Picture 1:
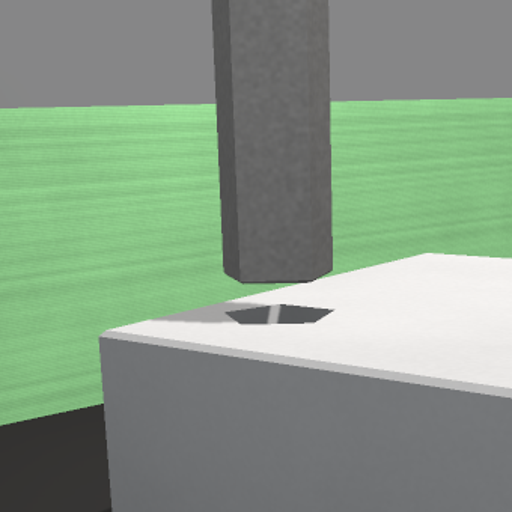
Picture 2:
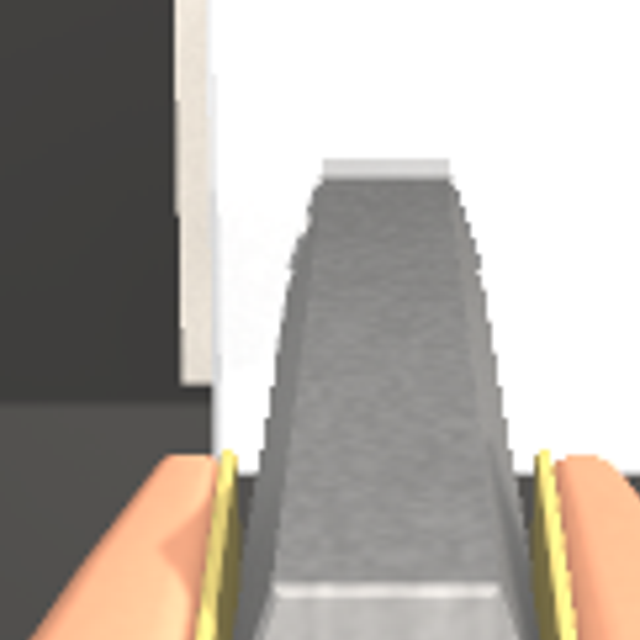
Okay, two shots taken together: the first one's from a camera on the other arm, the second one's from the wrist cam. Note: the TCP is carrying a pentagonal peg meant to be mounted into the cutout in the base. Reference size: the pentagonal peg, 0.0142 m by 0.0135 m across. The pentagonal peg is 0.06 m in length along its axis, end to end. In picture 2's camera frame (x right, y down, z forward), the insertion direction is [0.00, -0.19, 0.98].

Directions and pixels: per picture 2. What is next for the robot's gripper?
It's lined up and straight, so push it straight in.

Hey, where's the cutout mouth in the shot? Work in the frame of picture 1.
(278, 314)

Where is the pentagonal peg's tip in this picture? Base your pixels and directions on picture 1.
(277, 276)

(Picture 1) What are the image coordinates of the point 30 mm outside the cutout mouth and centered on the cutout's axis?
(271, 70)

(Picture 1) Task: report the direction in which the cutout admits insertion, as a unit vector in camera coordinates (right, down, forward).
[0.02, 0.96, 0.27]

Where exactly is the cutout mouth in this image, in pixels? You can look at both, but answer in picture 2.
(386, 236)

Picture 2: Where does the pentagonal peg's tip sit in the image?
(386, 257)

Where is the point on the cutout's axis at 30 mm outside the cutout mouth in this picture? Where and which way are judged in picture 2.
(386, 391)

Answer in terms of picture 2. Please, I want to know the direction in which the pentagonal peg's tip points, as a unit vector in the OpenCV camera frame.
[0.00, -0.19, 0.98]

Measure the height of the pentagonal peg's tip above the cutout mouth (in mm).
4.9 mm

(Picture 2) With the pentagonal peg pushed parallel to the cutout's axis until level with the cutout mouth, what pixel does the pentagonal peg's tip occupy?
(386, 236)

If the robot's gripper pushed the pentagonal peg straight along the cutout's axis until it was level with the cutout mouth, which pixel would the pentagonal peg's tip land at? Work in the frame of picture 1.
(278, 314)
